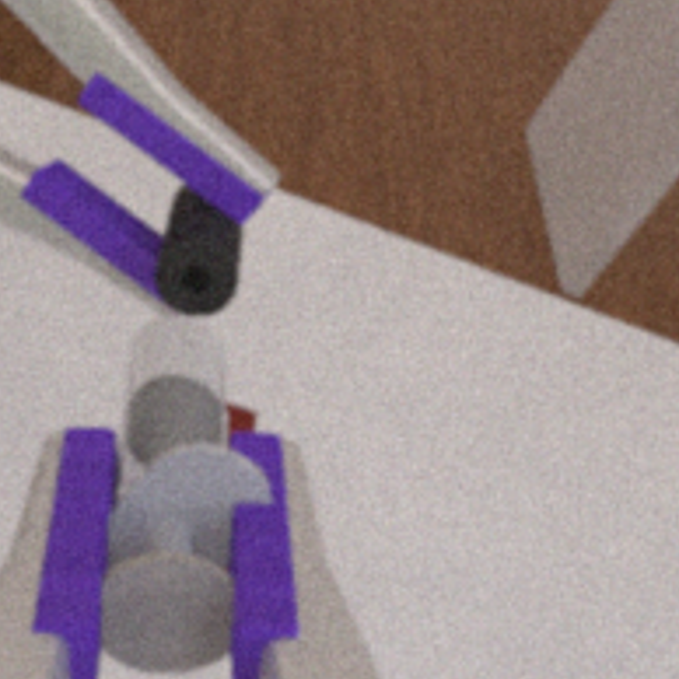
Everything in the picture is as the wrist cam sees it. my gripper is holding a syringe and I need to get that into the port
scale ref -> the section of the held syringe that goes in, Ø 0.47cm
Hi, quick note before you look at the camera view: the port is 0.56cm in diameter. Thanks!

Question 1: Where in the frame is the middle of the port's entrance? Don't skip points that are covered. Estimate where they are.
(196, 279)
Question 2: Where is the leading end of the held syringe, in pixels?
(177, 321)
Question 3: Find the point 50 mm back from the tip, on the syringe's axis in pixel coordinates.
(171, 499)
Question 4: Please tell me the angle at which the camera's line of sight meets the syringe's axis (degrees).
31°
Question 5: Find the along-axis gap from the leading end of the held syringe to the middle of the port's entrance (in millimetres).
11.2 mm
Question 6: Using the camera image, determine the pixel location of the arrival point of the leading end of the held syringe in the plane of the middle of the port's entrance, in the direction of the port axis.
(182, 295)
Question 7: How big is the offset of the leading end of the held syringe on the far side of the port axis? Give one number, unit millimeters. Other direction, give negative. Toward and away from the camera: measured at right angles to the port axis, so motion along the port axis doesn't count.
3.7
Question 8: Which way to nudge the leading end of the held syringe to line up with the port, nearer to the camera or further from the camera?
nearer
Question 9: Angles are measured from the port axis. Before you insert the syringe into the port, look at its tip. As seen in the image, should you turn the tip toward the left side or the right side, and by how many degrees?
The right side, 4 degrees
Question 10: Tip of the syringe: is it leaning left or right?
Left.
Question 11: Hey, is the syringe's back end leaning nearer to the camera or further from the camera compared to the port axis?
further
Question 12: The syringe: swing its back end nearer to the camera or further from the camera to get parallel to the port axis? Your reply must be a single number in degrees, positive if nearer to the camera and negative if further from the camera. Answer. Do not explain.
5
